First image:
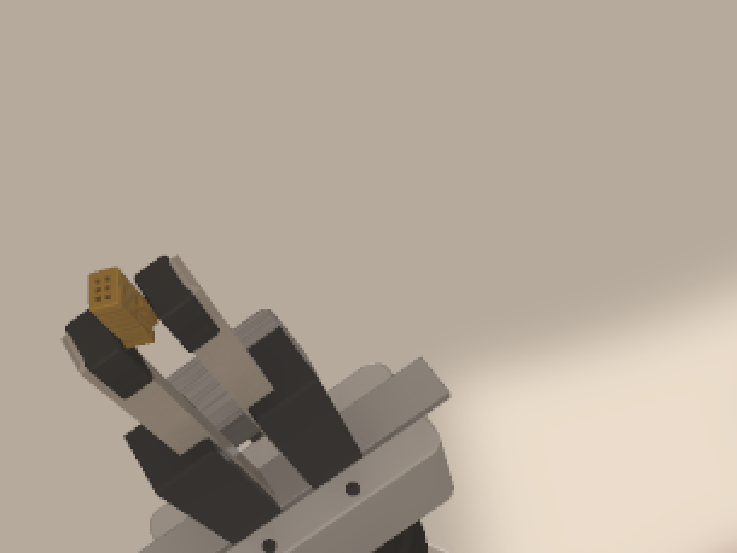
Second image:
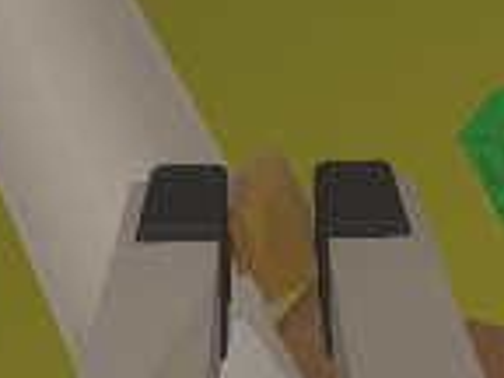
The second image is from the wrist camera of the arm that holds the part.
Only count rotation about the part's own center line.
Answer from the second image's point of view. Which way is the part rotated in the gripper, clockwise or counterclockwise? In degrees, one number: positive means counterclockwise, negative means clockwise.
25.7
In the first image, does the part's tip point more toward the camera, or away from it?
Toward
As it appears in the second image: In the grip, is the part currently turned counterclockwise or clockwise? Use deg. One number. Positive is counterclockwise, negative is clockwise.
25.7
